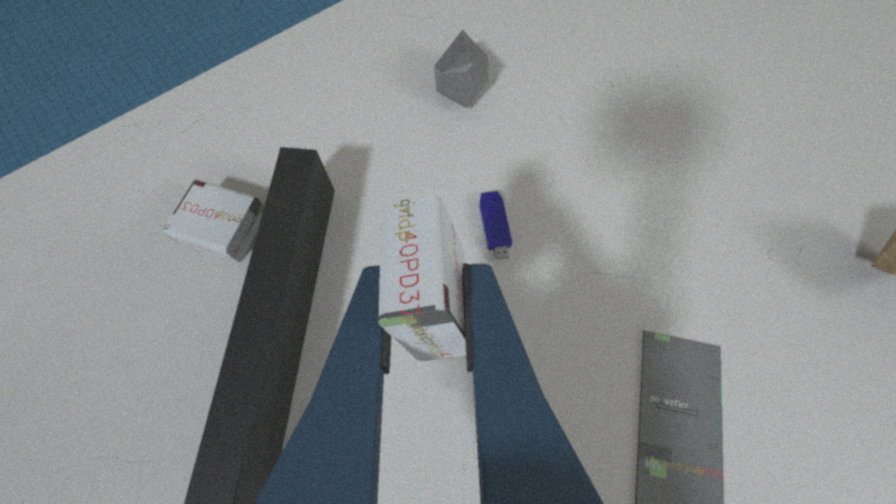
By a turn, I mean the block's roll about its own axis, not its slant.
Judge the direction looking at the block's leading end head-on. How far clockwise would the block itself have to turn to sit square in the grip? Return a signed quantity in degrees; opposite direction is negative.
-15
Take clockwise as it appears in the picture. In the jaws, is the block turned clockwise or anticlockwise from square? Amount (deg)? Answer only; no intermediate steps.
anticlockwise, 15°
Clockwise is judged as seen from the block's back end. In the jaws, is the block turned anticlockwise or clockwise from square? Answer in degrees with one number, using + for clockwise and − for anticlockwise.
-15
